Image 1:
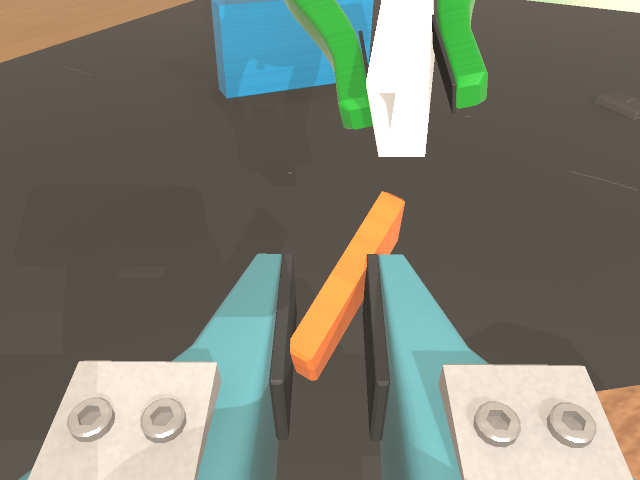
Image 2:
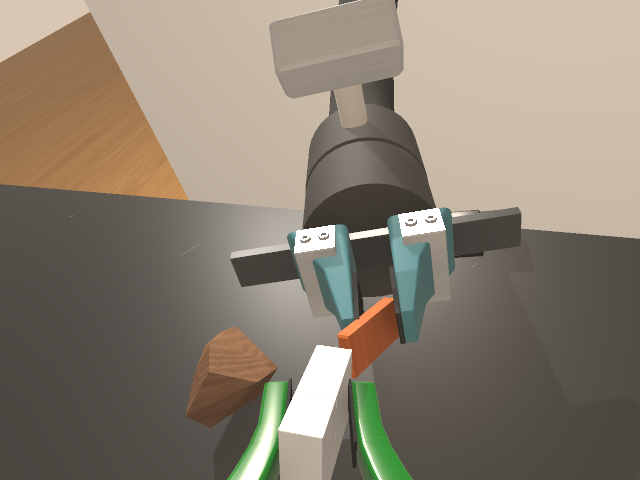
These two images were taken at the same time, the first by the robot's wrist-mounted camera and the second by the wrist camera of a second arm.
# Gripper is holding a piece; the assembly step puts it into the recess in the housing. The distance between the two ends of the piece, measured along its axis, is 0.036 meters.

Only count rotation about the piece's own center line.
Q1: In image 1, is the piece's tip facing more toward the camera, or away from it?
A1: away
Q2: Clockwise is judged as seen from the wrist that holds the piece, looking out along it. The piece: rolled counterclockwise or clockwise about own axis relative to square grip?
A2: counterclockwise
